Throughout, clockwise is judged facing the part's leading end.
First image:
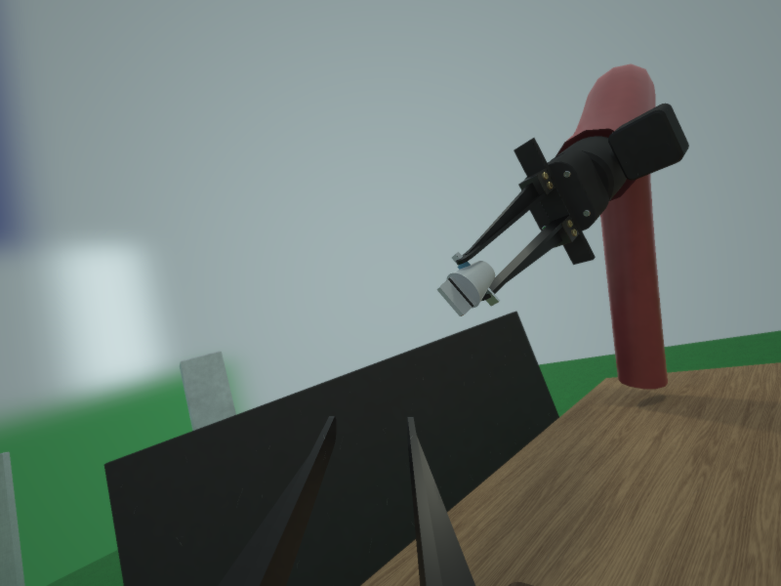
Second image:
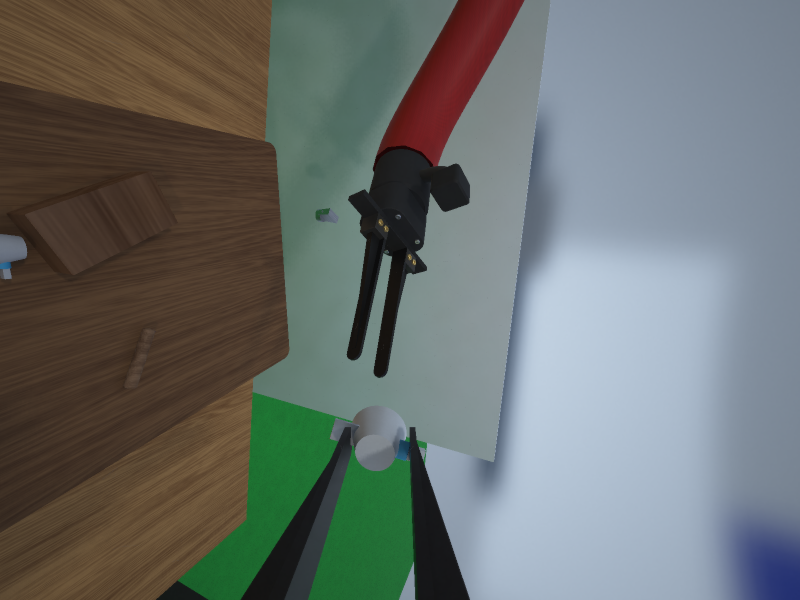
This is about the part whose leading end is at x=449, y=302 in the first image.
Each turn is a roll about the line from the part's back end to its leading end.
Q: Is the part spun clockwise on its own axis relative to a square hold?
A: No

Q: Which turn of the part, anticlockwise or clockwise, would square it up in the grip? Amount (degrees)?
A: Clockwise, 16.1 deg
